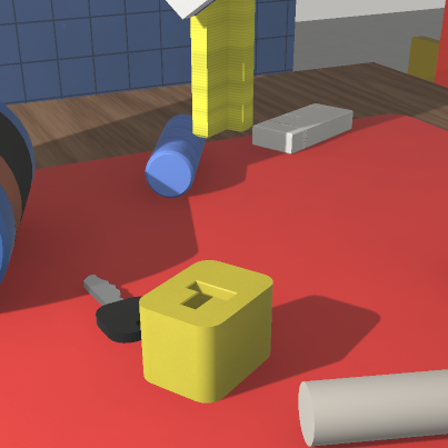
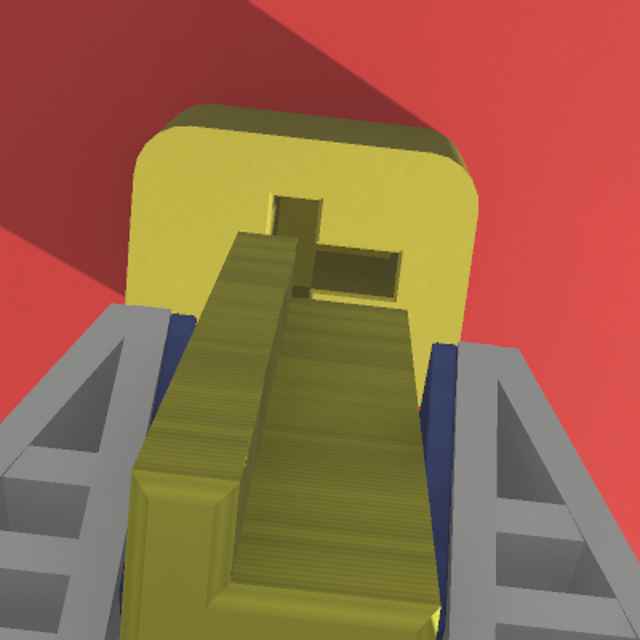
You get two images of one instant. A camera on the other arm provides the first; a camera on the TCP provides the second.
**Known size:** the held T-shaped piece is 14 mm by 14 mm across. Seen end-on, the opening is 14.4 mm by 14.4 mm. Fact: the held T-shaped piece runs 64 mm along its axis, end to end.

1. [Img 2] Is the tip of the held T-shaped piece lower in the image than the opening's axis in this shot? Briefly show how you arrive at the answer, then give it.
Tip at [317, 325], opening at [331, 268]
Gap along the axis ≈ 50.0 mm
Pushed straight in, it lands at [330, 226]
Its miss has a component of 42.5 px toward the top of the picture
Scale that way ≈ 9.15 px/mm
Offset = 42.5 / 9.15 = 4.6 mm
So: No
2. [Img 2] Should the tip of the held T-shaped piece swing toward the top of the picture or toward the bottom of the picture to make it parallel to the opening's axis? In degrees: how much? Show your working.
Tip at [317, 325]
50 mm back along its center line: [290, 535]
If it were straight, that would be at [290, 535]
The difference has a component of 0.0 px toward the top of the picture
At about 18.09 px/mm, that's 0.0 / 18.09 = 0.0 mm
Its tail end leans asin(0.0 / 50) = 0° that way
So: 0°
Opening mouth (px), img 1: [202, 296]
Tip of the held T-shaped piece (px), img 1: [215, 131]
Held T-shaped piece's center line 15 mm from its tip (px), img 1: [215, 72]
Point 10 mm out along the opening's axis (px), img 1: [201, 266]
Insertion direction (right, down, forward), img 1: [0.02, 0.86, 0.52]
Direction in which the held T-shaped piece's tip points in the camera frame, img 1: [0.02, 0.86, 0.52]
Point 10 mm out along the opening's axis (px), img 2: [329, 286]
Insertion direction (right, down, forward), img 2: [0.04, -0.36, 0.93]
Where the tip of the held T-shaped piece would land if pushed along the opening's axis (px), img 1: [216, 299]
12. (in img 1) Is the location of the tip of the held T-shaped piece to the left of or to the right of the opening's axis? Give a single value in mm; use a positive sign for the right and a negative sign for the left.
4.1
